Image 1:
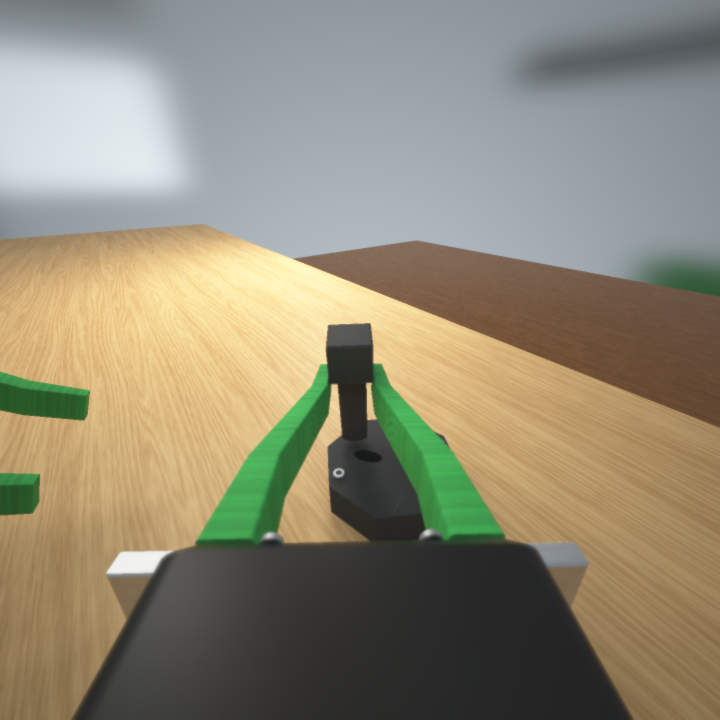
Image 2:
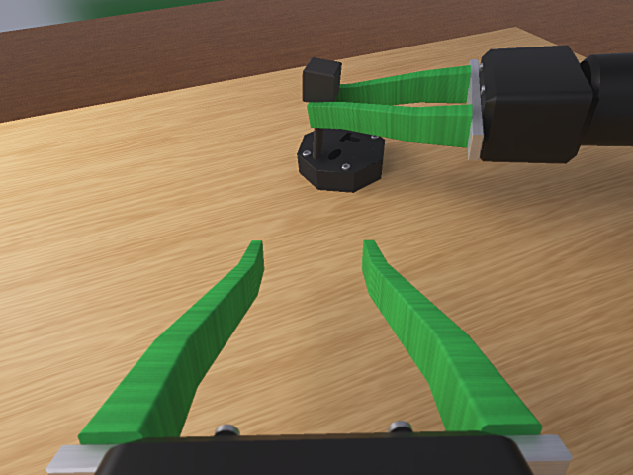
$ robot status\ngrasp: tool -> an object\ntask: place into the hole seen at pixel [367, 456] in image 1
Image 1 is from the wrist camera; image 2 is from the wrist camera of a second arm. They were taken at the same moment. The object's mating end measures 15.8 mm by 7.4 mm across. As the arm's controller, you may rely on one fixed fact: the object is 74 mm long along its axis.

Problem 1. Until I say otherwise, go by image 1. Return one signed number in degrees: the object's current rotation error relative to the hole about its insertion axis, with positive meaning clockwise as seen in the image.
-18
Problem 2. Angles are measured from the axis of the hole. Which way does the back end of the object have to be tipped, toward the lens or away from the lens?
Away from the lens
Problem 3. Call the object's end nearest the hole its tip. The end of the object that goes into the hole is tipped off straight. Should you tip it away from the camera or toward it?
toward
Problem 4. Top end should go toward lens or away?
away
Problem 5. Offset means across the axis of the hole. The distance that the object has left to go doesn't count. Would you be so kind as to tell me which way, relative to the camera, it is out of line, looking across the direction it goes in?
Away from the camera
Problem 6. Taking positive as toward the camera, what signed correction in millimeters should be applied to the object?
+12.9 mm
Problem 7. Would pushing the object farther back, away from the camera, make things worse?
Yes
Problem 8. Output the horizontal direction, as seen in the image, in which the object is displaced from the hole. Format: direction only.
left
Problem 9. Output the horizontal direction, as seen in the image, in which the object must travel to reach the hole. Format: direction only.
right
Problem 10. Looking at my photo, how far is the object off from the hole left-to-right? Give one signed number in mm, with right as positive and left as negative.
-7.7 mm
